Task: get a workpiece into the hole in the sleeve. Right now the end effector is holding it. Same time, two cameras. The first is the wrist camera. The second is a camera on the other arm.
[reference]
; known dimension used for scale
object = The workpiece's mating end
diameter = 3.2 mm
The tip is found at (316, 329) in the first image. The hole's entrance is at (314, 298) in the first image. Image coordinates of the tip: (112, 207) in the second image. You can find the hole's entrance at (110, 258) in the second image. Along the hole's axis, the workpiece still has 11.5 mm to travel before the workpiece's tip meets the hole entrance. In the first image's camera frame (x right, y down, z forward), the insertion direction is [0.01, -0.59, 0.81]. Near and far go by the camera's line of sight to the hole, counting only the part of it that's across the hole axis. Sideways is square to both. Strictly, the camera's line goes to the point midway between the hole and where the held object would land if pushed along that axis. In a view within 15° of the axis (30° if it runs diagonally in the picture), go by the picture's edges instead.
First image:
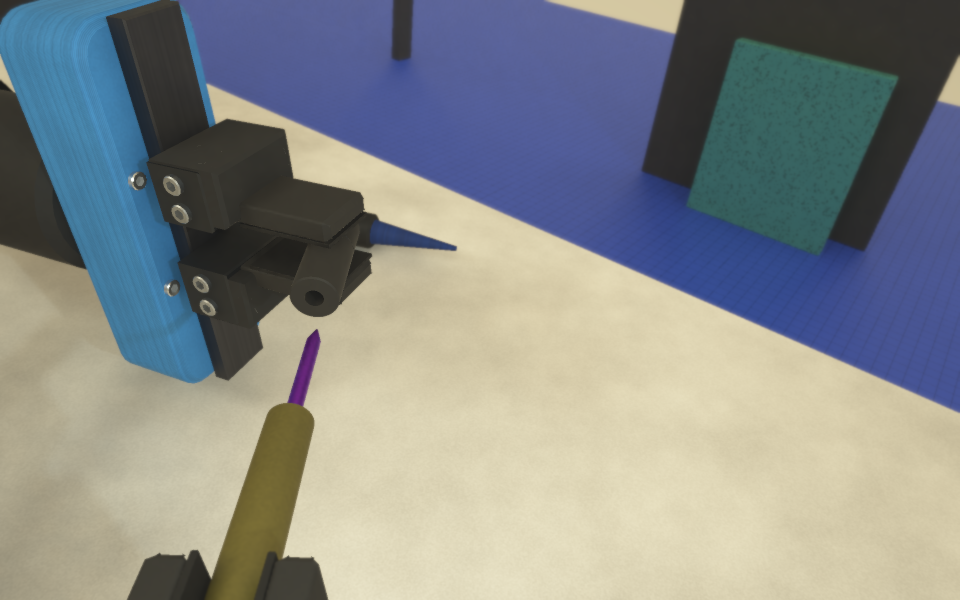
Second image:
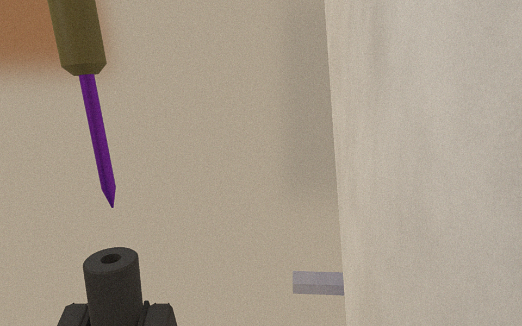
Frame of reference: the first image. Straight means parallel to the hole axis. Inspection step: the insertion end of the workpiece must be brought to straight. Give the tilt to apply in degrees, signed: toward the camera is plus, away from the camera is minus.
7°
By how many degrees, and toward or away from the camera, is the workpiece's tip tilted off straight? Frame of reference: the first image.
7 degrees, away from the camera.
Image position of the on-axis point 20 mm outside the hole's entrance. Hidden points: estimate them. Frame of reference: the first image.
(295, 352)
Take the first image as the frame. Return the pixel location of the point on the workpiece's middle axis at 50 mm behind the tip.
(269, 492)
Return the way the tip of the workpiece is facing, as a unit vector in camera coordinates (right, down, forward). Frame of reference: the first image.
[-0.05, -0.50, 0.86]
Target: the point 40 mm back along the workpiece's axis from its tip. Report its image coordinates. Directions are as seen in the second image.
(76, 26)
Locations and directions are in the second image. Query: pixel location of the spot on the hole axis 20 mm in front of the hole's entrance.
(101, 176)
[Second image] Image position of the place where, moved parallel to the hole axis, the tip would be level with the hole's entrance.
(117, 252)
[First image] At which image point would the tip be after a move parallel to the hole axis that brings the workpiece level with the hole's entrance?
(326, 300)
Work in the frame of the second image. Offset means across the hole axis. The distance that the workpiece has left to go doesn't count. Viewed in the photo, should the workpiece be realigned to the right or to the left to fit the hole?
Left
